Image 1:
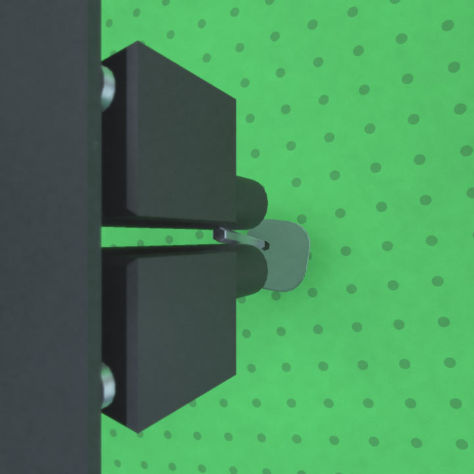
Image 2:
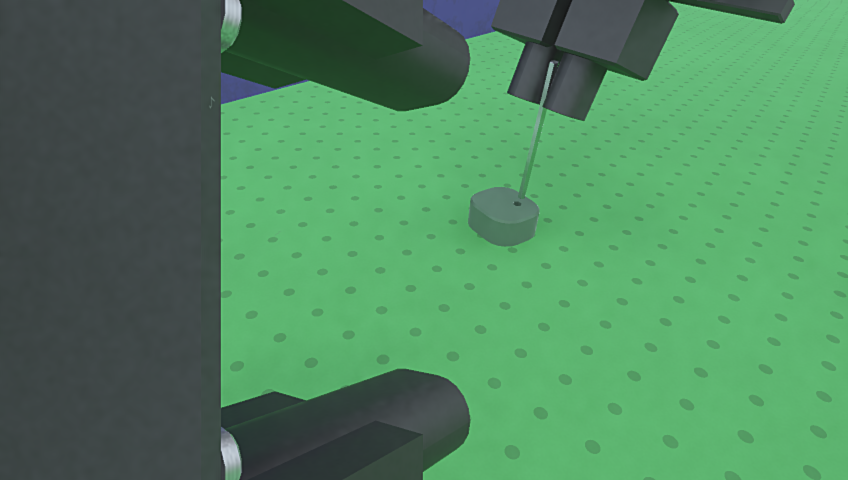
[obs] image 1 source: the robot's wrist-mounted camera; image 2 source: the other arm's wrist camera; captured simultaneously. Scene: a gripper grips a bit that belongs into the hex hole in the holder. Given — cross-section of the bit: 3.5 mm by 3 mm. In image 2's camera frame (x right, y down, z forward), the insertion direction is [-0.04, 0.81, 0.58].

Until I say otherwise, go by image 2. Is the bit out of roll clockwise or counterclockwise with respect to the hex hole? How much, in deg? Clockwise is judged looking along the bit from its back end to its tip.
Unclear from this view: somewhere between 0° and 28° counterclockwise. I'd look again from closer, or from another side.
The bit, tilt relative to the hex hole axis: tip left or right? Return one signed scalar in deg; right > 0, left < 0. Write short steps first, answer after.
Tip at x=521, y=197
50 mm back along its center line: x=548, y=88
If it were straight, that would be at x=542, y=83
The difference has a component of 6.7 px right
At about 2.71 px/mm, that's 6.7 / 2.71 = 2.5 mm
Its back end leans asin(2.5 / 50) = 3° that way, so its tip points left
Answer: -3
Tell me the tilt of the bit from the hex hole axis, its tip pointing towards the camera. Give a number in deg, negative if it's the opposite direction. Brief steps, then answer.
If it were straight, the bit would be seen about 61° from end-on
It's seen about 56° from end-on
Its back end leans 61 - 56 = 5° towards the camera, so its tip points away from the camera
Answer: -5
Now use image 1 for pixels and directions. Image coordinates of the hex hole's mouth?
x=265, y=245
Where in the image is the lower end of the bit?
x=260, y=244
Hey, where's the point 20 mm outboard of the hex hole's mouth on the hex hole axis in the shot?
x=254, y=249
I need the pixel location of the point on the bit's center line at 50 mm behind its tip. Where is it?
x=230, y=237
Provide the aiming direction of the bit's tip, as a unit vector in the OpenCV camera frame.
[0.22, 0.06, 0.97]
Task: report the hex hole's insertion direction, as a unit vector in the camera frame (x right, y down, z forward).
[0.27, -0.03, 0.96]
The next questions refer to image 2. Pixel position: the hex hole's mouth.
x=517, y=203
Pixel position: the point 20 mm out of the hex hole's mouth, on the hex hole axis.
x=524, y=162
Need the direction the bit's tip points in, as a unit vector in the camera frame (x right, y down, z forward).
[-0.07, 0.75, 0.65]
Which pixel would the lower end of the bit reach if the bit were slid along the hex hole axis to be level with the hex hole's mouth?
x=520, y=203
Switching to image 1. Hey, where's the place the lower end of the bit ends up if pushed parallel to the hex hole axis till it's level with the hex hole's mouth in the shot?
x=262, y=243
